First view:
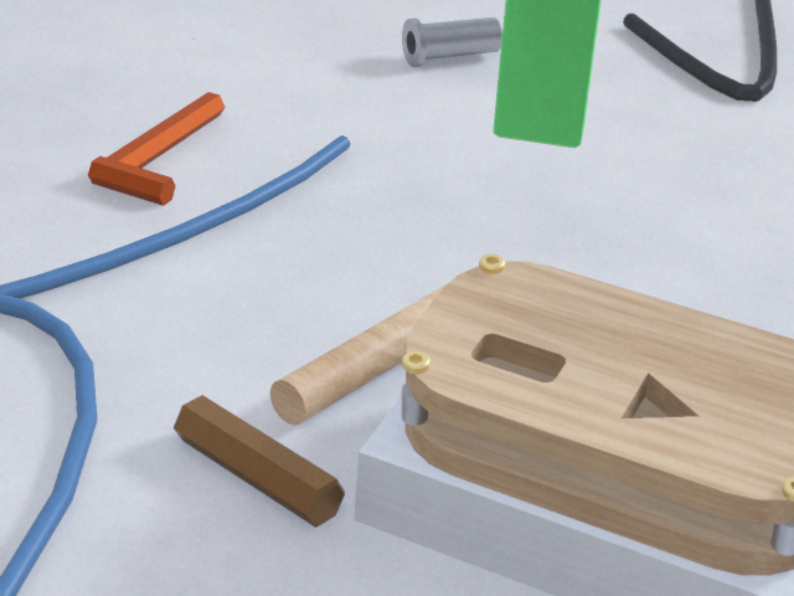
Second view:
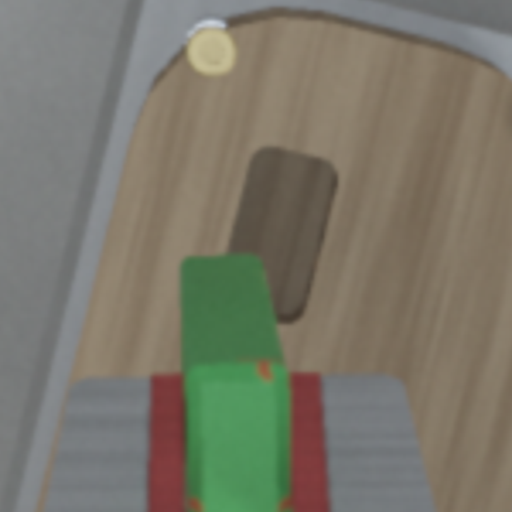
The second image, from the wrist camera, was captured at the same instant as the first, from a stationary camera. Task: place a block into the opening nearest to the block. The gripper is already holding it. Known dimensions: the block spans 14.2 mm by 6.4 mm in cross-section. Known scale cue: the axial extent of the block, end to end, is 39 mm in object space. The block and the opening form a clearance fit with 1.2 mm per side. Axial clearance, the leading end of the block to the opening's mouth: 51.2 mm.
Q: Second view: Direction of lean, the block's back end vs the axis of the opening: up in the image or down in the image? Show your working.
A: Tip at (222, 344)
30 mm back along its center line: (235, 442)
If it were straight, that would be at (221, 427)
The difference has a component of 14.6 px down in the image
At about 15.09 px/mm, that's 14.6 / 15.09 = 1.0 mm
Its back end leans asin(1.0 / 30) = 2° that way, so its tip points up in the image
Answer: Down
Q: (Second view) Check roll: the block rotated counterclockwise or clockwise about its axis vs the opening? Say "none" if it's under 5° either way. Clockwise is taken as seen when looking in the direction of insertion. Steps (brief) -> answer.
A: Across its tip, its midline runs from (192, 344) to (252, 343)
Matched to the opening, that would run from (193, 336) to (251, 351)
So it's rolled about 15° counterclockwise
Answer: Counterclockwise
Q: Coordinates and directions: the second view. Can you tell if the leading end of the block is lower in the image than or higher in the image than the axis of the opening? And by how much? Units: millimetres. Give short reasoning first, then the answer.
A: Tip at (222, 344), opening at (277, 235)
Gap along the axis ≈ 51.2 mm
Pushed straight in, it lands at (222, 247)
Its miss has a component of 12.3 px down in the image
Scale that way ≈ 10.34 px/mm
Offset = 12.3 / 10.34 = 1.2 mm
Answer: Lower, 1.2 mm
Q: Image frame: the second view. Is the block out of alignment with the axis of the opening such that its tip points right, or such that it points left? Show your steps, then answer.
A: Tip at (222, 344)
30 mm back along its center line: (235, 442)
If it were straight, that would be at (221, 427)
The difference has a component of 13.4 px right
At about 15.15 px/mm, that's 13.4 / 15.15 = 0.9 mm
Its back end leans asin(0.9 / 30) = 2° that way, so its tip points left
Answer: Left
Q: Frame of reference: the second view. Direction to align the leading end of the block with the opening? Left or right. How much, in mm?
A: Right, 5.3 mm
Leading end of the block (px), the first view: (538, 135)
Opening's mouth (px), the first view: (518, 357)
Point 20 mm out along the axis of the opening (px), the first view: (524, 270)
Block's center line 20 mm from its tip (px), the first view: (550, 23)
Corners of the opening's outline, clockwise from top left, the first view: (487, 331), (569, 357), (551, 385), (467, 357)
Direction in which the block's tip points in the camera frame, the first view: [-0.05, 0.80, 0.60]
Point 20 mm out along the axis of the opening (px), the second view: (282, 267)
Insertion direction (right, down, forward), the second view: [0.06, -0.01, 1.00]
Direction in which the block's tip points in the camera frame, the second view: [0.03, -0.05, 1.00]
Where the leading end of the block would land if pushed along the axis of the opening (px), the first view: (520, 376)
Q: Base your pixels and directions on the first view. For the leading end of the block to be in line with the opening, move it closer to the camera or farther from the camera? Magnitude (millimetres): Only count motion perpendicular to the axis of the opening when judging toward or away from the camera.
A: Farther, 5.4 mm
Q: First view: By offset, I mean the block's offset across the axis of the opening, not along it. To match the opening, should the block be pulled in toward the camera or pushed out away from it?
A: Pushed out
